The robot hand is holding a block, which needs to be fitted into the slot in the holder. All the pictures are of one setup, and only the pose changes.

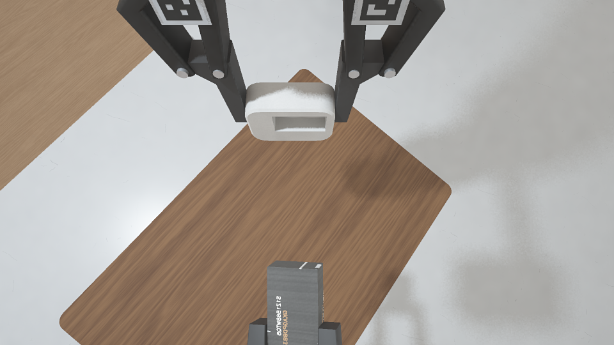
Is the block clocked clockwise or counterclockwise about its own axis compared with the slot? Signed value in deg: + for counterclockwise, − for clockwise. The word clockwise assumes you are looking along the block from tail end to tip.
14
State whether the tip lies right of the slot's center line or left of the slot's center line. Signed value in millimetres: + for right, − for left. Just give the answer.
-1.4
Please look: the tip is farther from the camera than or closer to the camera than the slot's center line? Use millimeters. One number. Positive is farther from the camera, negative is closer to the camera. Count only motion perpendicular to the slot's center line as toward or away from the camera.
-7.4
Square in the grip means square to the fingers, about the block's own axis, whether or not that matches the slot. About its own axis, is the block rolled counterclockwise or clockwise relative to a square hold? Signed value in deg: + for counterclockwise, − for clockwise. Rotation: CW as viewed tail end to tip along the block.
0
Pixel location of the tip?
(295, 264)

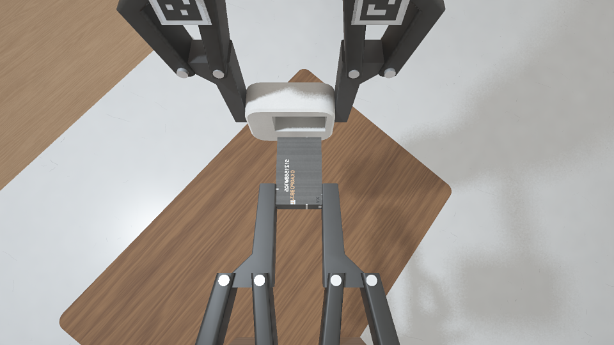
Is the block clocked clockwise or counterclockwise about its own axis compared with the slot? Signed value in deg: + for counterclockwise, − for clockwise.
0
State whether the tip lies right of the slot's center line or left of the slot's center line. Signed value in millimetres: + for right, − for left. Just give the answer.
0.0
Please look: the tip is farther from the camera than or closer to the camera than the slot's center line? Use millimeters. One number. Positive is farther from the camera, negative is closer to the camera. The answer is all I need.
0.0
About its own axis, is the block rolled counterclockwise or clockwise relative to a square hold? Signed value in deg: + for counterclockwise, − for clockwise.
0
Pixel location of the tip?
(299, 141)

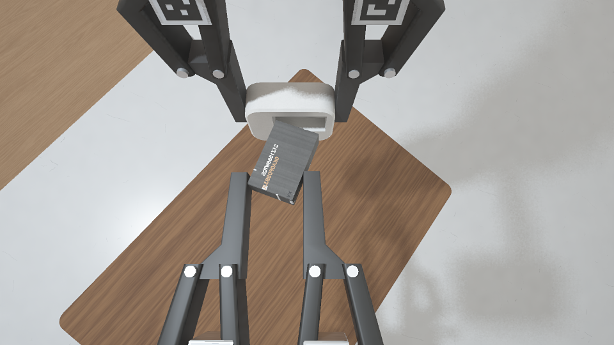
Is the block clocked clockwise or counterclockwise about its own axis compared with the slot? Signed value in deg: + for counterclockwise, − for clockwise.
2
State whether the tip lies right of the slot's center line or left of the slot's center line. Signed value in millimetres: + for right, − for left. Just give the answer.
-0.8
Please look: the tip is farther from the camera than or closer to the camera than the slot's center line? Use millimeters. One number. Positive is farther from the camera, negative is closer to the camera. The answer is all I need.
-7.6
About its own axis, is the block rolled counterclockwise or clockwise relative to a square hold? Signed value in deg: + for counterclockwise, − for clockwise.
0
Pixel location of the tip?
(298, 131)

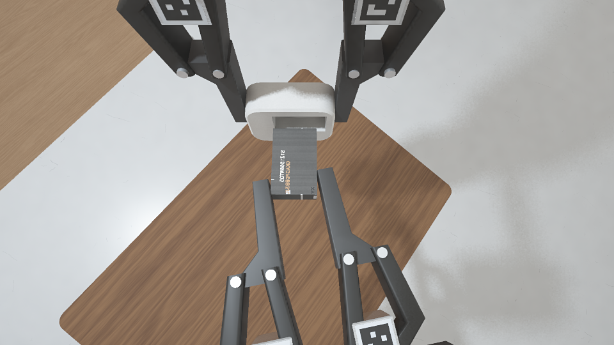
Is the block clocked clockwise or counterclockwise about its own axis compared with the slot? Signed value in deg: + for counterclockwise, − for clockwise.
0
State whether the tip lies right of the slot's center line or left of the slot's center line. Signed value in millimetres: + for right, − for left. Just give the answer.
-2.3
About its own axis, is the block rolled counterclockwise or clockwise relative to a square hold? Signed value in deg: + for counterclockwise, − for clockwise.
0
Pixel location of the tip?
(295, 132)

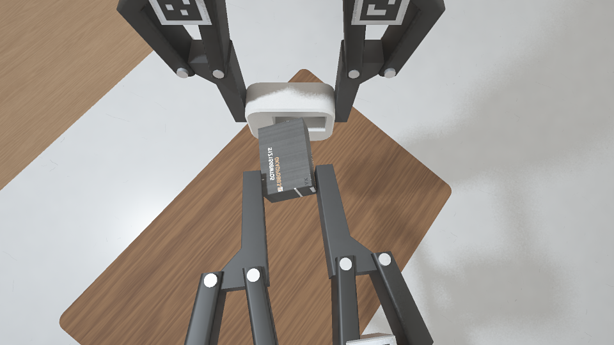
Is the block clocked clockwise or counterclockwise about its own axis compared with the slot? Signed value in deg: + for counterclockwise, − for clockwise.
14
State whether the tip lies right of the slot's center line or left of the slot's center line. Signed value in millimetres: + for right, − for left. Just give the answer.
-8.2
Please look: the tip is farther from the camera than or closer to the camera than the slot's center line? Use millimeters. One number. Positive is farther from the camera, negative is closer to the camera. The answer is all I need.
-11.0
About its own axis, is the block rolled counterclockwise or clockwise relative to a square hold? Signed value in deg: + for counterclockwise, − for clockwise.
18
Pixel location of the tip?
(283, 128)

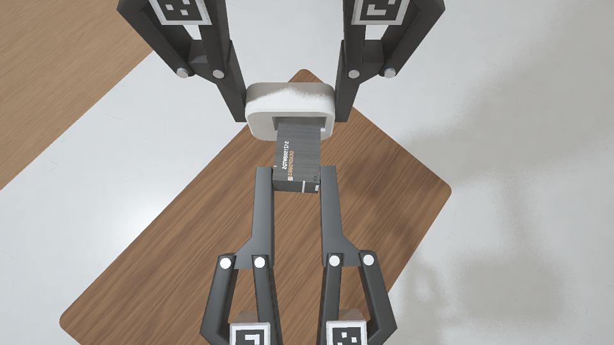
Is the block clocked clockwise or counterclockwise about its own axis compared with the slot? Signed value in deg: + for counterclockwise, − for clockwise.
-3
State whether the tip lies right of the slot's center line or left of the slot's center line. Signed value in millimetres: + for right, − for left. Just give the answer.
-0.2
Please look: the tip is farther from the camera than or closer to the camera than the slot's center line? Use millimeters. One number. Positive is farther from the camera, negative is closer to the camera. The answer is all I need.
3.0
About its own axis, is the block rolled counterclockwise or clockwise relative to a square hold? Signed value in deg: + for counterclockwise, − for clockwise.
-4
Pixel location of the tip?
(299, 130)

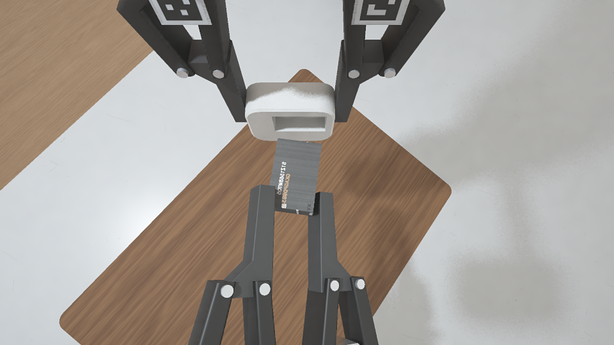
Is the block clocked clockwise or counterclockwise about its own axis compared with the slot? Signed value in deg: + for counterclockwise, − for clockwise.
0
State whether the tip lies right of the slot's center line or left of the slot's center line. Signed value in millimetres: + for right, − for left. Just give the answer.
0.2
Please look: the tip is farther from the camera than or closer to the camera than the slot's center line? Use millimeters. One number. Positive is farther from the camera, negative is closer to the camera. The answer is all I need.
-1.5
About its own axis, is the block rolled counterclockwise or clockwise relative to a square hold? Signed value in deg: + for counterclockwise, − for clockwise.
30
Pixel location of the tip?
(300, 144)

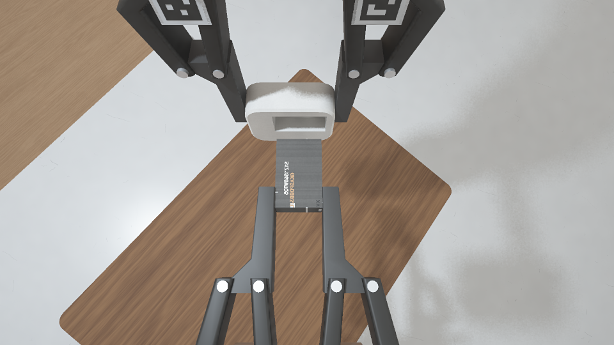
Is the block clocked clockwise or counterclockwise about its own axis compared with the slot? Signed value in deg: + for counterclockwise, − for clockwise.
0
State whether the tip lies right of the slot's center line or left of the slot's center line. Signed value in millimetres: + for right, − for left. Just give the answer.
-0.1
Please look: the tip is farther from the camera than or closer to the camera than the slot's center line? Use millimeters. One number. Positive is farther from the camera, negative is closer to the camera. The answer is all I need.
-2.5
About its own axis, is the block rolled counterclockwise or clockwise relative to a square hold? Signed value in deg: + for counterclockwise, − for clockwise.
0
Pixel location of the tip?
(299, 143)
